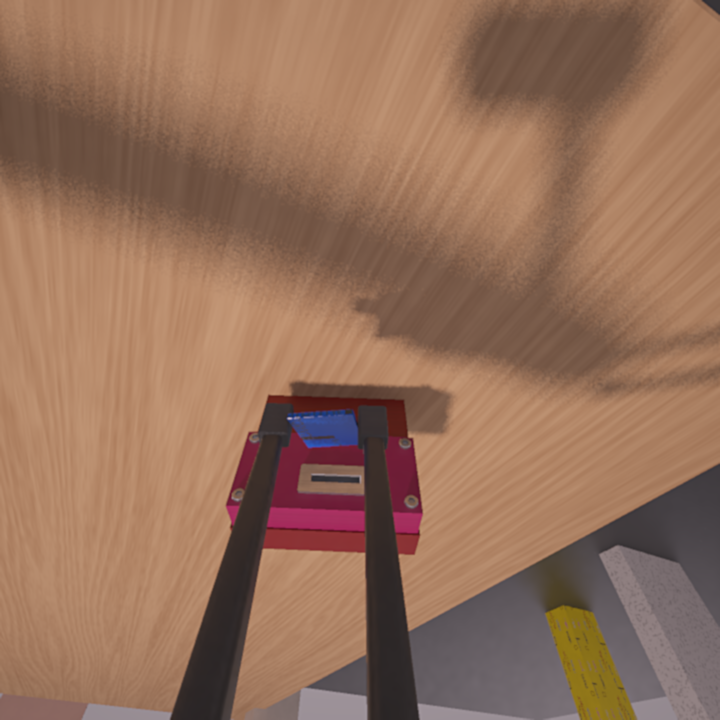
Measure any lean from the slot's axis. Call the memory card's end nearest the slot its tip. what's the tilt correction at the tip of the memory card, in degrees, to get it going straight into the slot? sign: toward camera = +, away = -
+19°
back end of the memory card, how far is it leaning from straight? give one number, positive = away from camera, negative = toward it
-19°
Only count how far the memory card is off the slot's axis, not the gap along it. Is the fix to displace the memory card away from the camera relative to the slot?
Yes
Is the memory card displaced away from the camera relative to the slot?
No
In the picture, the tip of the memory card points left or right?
right
